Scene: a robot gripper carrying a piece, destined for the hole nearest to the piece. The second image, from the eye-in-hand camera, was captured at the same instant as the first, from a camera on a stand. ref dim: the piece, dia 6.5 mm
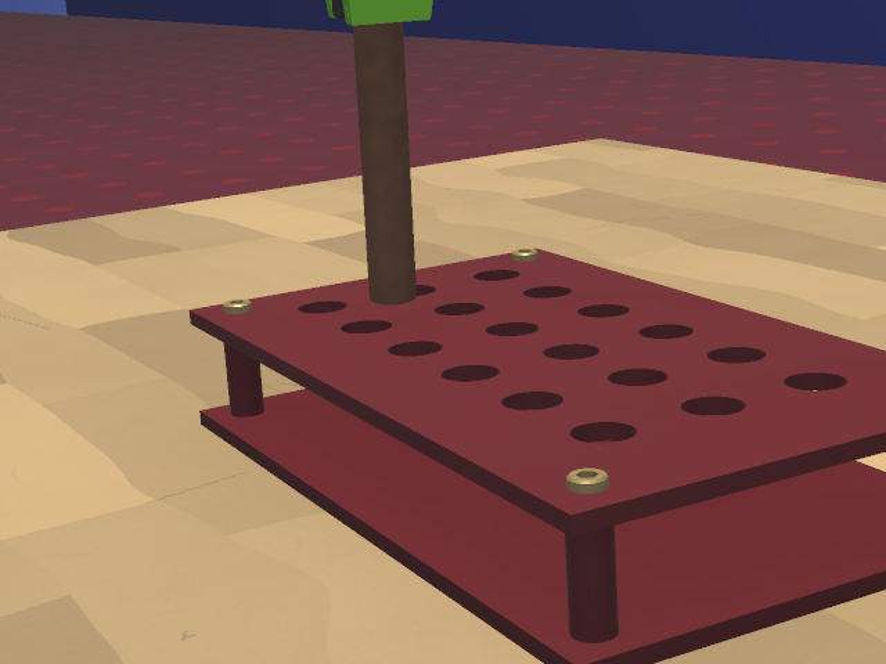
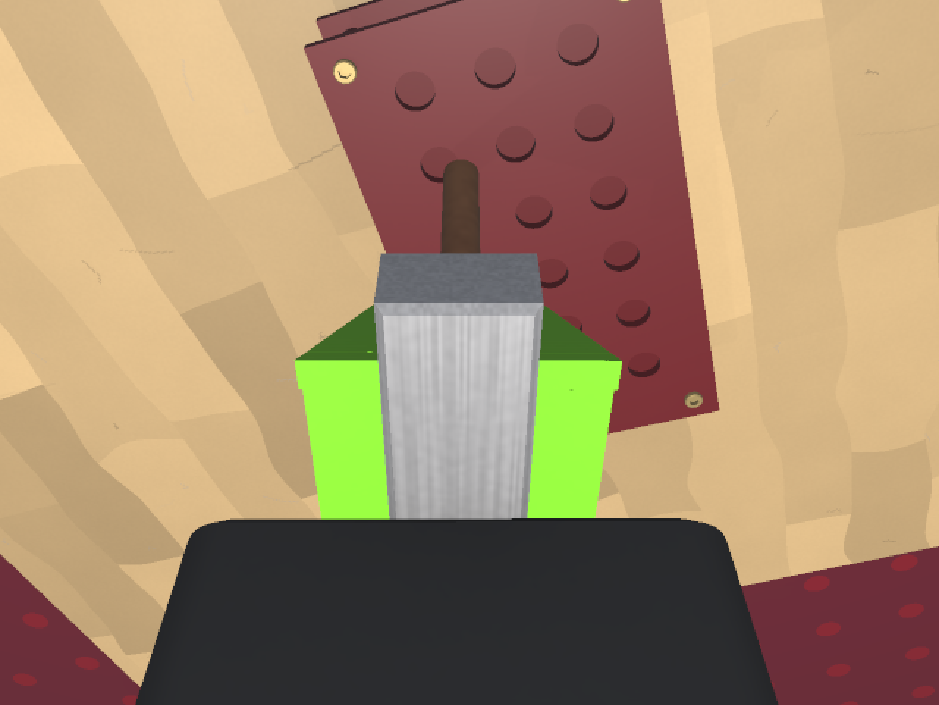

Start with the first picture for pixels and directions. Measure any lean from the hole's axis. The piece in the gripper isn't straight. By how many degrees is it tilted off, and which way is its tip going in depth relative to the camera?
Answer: 7°, tip away from the camera

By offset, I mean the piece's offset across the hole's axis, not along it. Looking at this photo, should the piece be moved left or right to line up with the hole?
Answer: It should be moved left.

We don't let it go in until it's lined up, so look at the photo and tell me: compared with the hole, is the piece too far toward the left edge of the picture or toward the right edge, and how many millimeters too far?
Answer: Toward the right edge, 4 mm
